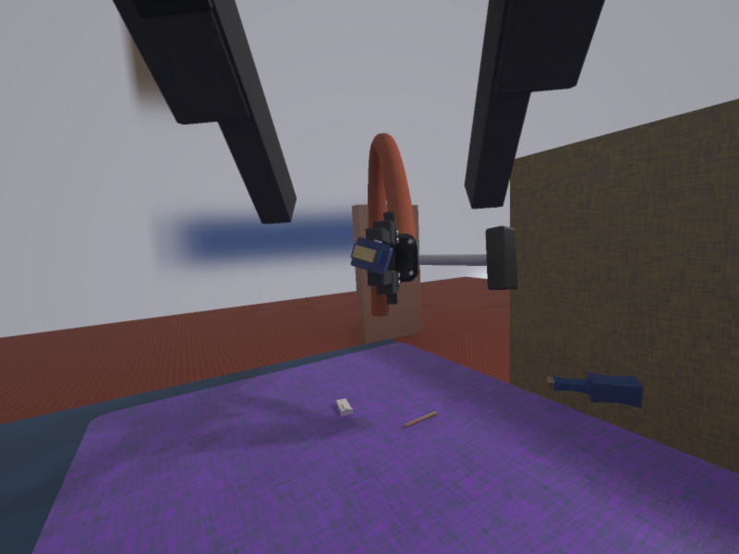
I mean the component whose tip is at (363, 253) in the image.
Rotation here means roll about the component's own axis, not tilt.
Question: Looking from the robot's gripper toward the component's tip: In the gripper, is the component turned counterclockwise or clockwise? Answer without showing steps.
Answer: Counterclockwise
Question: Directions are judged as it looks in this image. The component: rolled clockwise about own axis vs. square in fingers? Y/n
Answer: Yes
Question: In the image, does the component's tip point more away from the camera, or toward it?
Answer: Toward
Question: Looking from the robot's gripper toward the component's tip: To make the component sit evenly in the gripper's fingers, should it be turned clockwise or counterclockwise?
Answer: Clockwise
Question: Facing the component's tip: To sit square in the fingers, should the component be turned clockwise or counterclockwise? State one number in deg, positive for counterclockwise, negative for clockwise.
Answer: 19
